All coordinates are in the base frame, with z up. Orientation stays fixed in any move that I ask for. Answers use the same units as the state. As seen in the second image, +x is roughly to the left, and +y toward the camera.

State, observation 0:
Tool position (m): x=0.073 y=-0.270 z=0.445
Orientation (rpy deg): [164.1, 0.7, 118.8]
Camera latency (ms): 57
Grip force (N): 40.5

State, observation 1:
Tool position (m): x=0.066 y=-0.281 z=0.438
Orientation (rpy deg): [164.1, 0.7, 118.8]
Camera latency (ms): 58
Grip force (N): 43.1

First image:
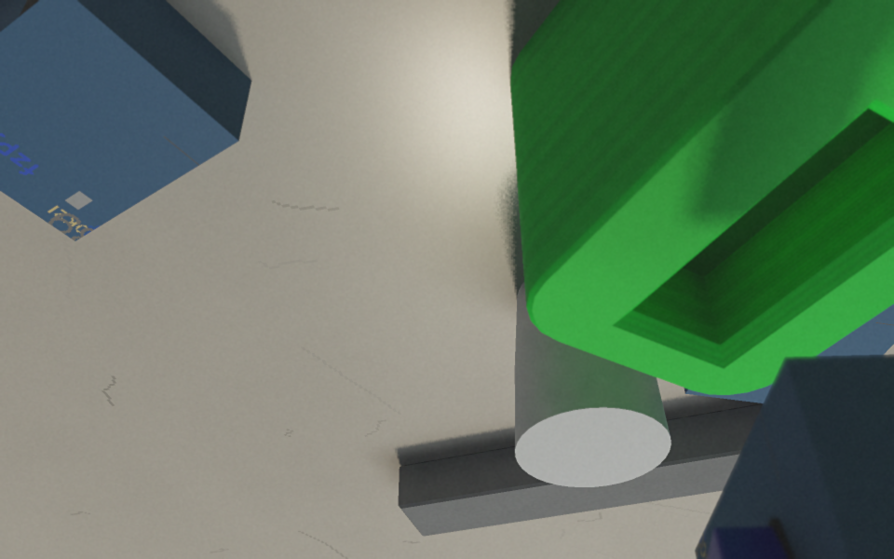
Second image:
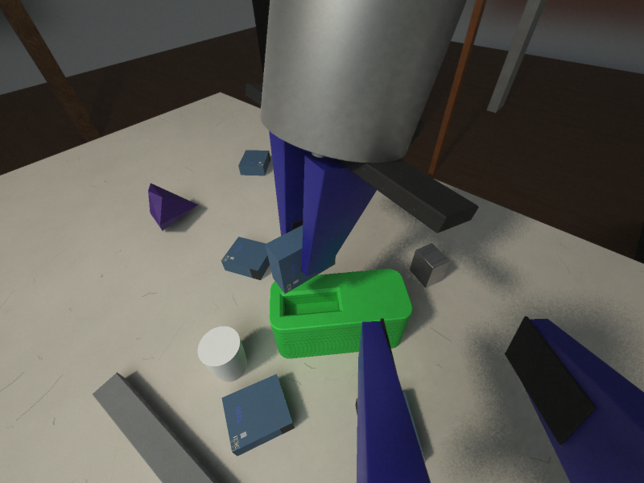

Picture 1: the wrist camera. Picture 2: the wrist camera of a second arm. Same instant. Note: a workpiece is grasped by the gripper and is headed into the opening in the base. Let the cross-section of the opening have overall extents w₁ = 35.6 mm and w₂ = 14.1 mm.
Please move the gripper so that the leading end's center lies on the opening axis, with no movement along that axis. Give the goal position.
x=0.064 y=-0.276 z=0.438

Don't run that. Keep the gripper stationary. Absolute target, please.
x=0.066 y=-0.281 z=0.438
